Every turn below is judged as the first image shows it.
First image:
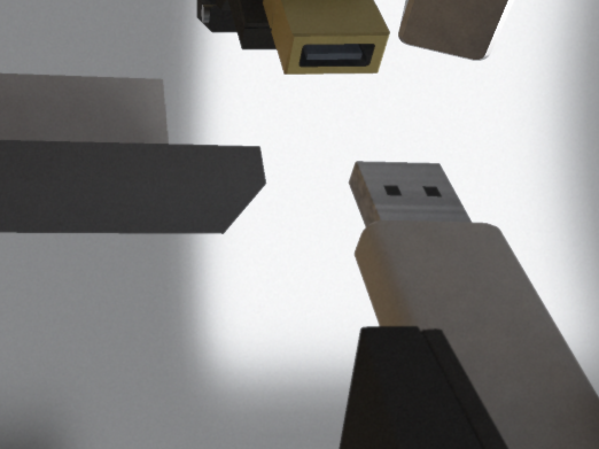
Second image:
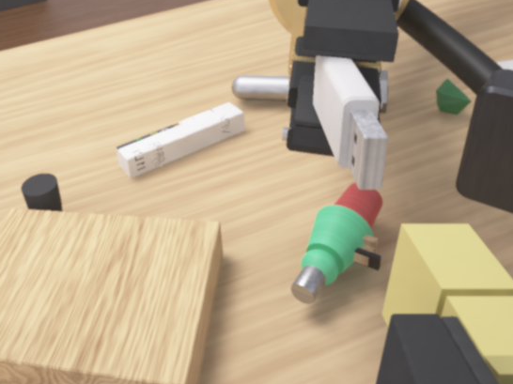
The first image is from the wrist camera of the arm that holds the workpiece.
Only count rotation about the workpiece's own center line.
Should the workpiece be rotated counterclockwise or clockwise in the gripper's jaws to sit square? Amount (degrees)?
Counterclockwise, 3°
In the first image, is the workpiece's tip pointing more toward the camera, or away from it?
Away
